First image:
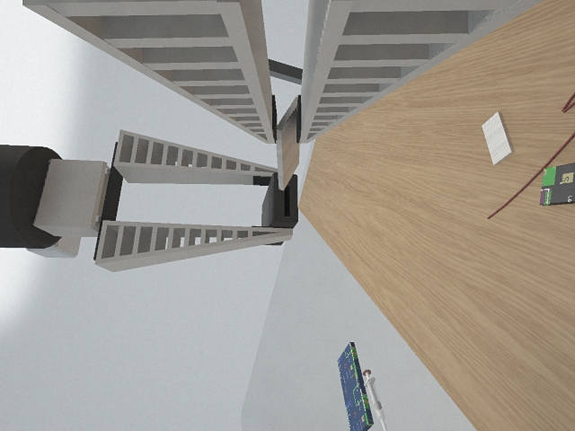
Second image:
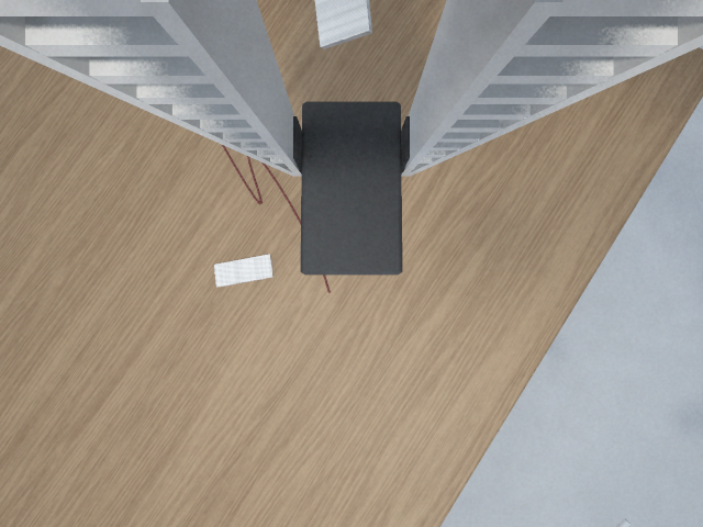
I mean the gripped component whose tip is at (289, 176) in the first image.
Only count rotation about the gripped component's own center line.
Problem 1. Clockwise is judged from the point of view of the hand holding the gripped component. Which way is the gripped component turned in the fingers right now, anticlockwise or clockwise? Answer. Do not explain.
clockwise
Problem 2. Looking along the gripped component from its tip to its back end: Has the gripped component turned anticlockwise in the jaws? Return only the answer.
yes
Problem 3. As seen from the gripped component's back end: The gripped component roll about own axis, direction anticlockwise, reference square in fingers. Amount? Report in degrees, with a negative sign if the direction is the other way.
-27
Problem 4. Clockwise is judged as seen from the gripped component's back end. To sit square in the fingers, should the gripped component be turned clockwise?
no
